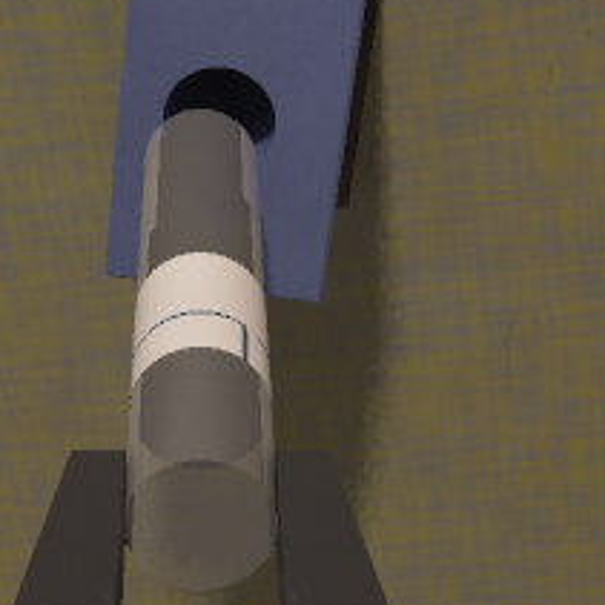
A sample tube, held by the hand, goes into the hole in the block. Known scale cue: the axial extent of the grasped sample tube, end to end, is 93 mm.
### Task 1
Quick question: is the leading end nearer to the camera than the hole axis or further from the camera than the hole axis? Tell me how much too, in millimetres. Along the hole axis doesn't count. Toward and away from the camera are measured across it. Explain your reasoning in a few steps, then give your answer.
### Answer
Leading end at [200, 158], hole at [219, 120]
Gap along the axis ≈ 8.1 mm
Pushed straight in, it lands at [206, 136]
Its miss has a component of 18.4 px further from the camera
Scale that way ≈ 6.51 px/mm
Offset = 18.4 / 6.51 = 2.8 mm
So: Further, 2.8 mm
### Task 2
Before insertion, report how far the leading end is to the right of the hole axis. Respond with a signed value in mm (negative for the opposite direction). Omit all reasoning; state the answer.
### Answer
-1.3
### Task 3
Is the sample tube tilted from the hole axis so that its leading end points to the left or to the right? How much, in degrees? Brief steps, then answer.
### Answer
Leading end at [200, 158]
50 mm back along its center line: [200, 324]
If it were straight, that would be at [160, 321]
The difference has a component of 39.6 px to the right
At about 8.44 px/mm, that's 39.6 / 8.44 = 4.7 mm
Its back end leans asin(4.7 / 50) = 5° that way, so its leading end points to the left
So: Left, 5°
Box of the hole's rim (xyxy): [162, 67, 275, 173]
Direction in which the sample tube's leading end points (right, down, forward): [0.00, -0.49, 0.87]
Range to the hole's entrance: 29.0 cm
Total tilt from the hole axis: 5°
